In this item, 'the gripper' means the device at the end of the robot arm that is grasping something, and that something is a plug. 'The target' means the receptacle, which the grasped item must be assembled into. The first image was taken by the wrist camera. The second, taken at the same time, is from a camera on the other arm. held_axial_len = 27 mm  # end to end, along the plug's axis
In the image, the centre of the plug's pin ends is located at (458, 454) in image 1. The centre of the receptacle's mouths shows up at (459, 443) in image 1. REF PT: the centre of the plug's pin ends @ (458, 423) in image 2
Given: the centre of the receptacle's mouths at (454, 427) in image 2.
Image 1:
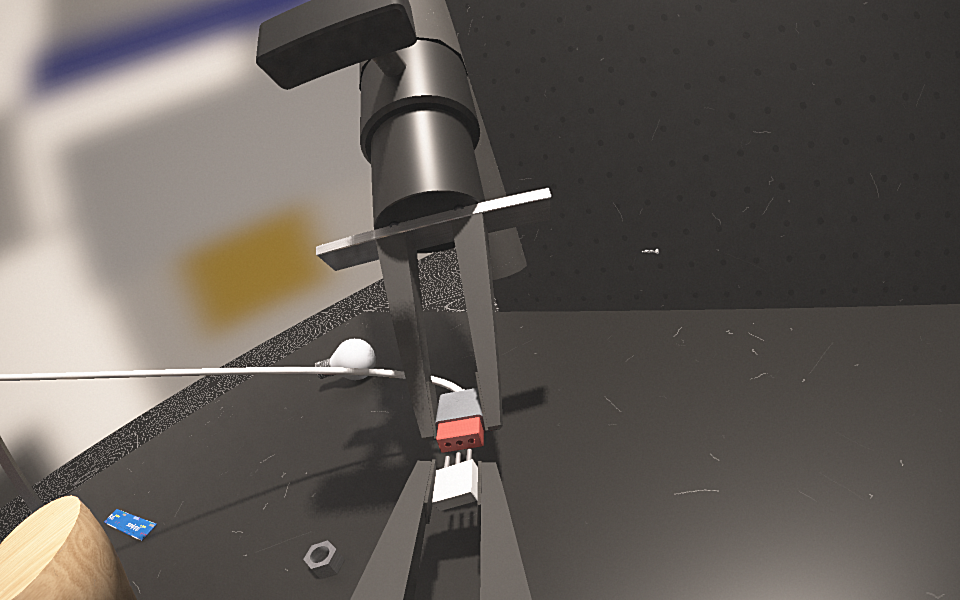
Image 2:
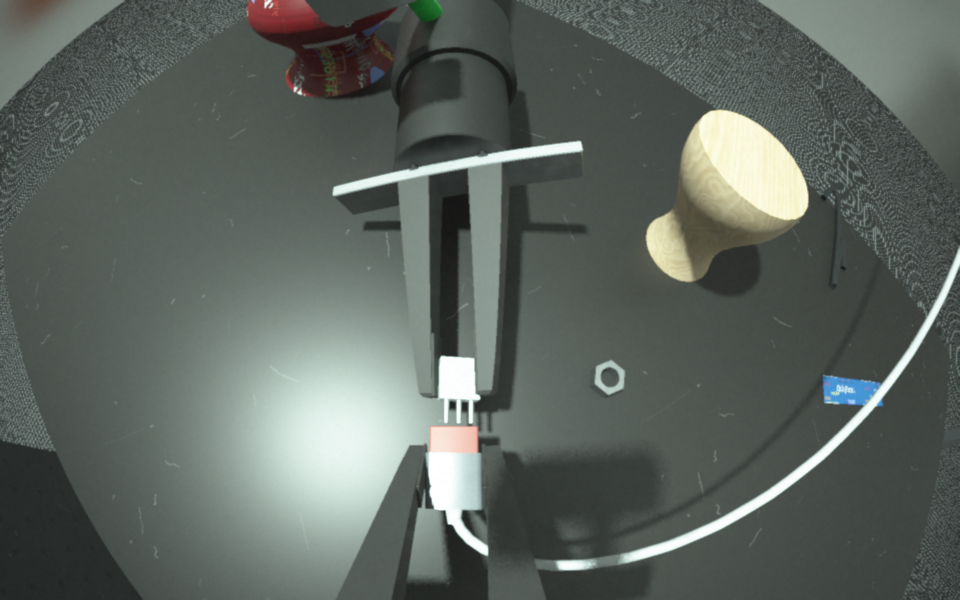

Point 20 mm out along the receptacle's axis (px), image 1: (457, 476)
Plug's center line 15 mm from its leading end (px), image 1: (456, 479)
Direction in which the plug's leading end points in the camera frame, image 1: [0.01, -0.35, 0.94]
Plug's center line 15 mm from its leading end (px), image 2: (459, 387)
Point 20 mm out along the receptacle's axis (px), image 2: (454, 378)
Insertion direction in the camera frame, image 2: [0.01, 0.91, -0.42]
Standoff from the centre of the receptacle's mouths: 2 mm
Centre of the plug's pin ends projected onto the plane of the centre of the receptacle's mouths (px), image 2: (458, 428)
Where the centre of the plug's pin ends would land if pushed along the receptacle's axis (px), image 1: (458, 450)

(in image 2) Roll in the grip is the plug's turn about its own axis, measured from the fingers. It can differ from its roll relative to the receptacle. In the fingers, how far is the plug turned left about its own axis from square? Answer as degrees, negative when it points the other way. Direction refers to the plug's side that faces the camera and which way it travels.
-26

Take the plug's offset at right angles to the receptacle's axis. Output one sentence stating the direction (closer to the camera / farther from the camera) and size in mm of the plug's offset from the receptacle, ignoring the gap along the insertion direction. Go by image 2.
The plug is 4 mm farther from the camera.

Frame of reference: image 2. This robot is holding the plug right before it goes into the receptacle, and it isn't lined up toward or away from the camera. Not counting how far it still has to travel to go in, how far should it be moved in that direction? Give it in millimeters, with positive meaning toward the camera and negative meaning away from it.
+4 mm

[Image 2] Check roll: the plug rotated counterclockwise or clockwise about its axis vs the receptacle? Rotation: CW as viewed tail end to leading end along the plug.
Counterclockwise

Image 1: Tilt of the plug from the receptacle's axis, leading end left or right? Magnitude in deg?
0°
